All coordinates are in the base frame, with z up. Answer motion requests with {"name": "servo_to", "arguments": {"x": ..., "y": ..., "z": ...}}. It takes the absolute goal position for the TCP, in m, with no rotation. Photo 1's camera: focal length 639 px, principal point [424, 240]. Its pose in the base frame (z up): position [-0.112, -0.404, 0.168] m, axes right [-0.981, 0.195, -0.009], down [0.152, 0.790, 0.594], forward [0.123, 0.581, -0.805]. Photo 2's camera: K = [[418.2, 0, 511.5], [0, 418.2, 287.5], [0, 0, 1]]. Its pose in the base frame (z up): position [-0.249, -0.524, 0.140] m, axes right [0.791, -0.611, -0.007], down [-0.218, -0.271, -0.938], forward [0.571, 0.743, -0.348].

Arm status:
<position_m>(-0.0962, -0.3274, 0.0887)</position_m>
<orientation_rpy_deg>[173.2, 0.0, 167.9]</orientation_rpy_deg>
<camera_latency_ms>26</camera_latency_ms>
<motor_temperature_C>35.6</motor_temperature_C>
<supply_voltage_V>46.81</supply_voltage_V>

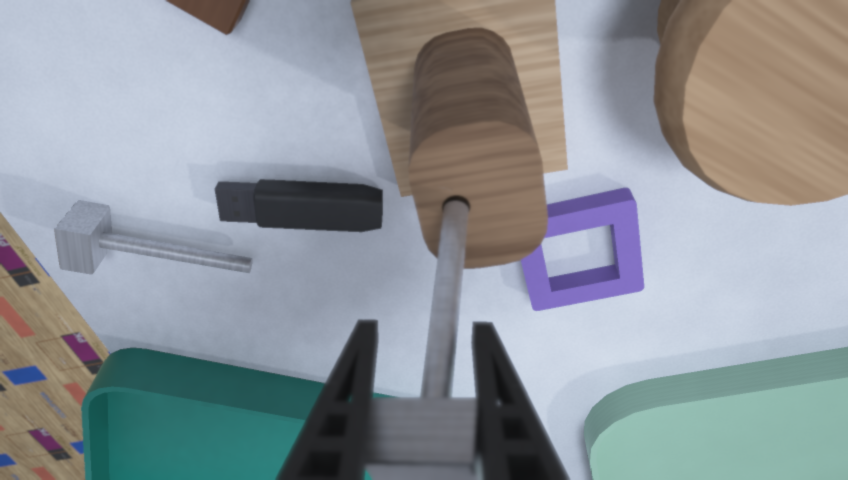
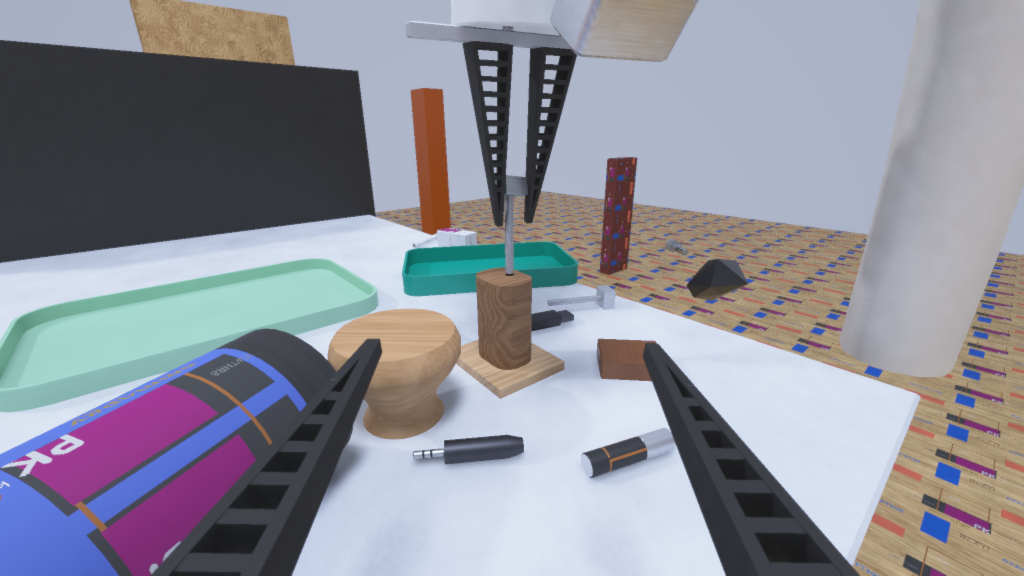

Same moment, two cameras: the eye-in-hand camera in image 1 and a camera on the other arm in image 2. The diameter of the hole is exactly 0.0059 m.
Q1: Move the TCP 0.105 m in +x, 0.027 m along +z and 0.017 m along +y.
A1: {"name": "servo_to", "arguments": {"x": 0.0088, "y": -0.3104, "z": 0.1157}}
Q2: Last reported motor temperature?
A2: 35.6 C
